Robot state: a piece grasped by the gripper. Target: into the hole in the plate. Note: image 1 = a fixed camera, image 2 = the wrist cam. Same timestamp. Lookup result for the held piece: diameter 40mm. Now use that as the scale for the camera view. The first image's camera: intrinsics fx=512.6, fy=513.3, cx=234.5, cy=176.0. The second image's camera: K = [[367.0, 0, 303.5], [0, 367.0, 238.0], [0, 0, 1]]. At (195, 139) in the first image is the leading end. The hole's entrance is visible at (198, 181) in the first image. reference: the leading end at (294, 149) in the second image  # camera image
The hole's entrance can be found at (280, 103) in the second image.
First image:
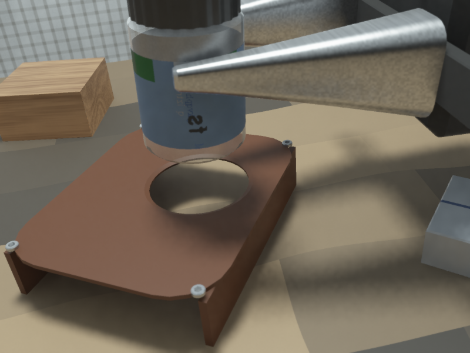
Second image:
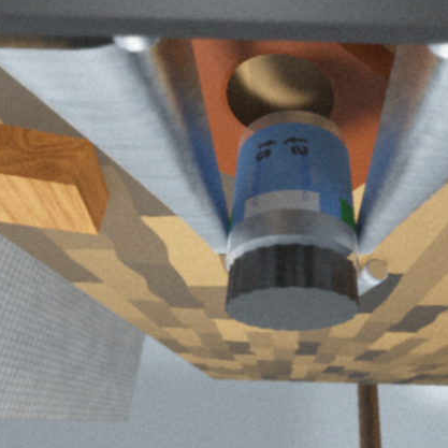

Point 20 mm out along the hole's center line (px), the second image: (277, 142)

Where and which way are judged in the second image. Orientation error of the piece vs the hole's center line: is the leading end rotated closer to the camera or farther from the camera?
Farther
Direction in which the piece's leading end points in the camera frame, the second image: [-0.01, -0.87, 0.50]
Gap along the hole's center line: 23.9 mm

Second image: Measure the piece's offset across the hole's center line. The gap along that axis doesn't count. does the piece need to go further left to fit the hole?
yes
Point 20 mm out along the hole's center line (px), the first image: (193, 141)
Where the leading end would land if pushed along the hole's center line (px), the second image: (296, 103)

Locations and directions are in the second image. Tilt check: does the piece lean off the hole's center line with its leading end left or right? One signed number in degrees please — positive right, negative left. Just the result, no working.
-1

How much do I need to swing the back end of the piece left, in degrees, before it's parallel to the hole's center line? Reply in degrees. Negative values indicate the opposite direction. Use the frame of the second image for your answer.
1
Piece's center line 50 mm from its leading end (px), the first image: (185, 11)
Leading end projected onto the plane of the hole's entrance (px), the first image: (202, 189)
